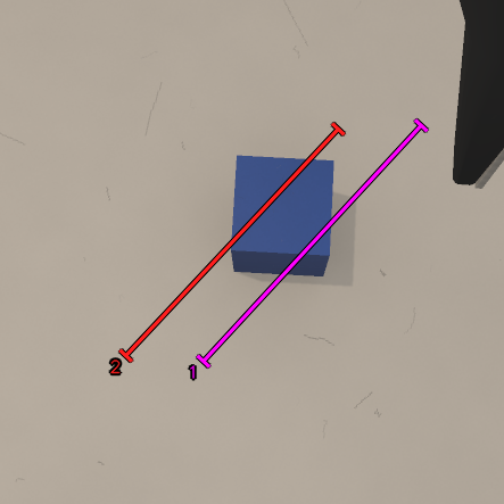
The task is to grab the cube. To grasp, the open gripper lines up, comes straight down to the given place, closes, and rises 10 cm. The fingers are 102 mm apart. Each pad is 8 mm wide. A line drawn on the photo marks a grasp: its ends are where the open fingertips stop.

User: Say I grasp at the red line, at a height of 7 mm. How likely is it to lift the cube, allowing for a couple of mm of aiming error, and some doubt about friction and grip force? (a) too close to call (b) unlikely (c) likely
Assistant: b
